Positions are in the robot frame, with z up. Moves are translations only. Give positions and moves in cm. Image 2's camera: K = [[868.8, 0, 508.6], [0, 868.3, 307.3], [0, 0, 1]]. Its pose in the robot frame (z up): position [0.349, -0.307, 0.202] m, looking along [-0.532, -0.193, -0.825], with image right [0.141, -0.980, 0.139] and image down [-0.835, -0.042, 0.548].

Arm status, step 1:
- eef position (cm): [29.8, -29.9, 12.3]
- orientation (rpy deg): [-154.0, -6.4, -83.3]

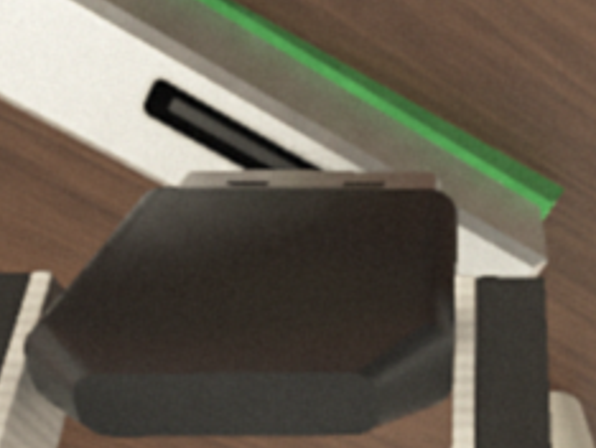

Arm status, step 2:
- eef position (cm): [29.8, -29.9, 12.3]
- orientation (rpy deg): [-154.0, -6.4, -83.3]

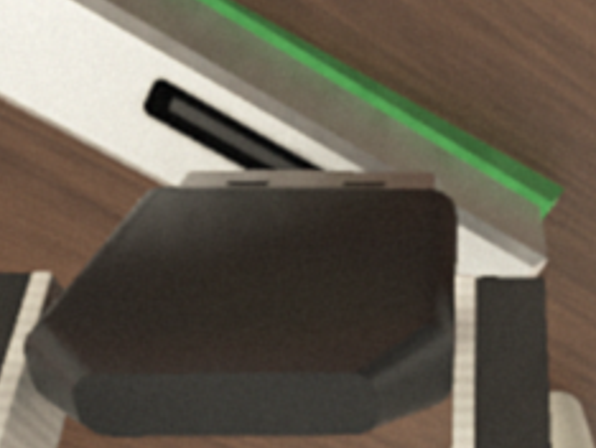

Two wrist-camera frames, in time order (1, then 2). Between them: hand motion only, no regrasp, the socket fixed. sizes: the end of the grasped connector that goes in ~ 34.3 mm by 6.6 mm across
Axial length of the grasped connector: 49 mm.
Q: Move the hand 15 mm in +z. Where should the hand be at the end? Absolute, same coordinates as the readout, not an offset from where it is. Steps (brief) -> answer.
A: Now at [29.8, -29.9, 12.3]
Move by [0.0, 0.0, 1.5]
x: 29.8 + 0.0 = 29.8
y: -29.9 + 0.0 = -29.9
z: 12.3 + 1.5 = 13.8
=> [29.8, -29.9, 13.8]
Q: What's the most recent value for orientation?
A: [-154.0, -6.4, -83.3]
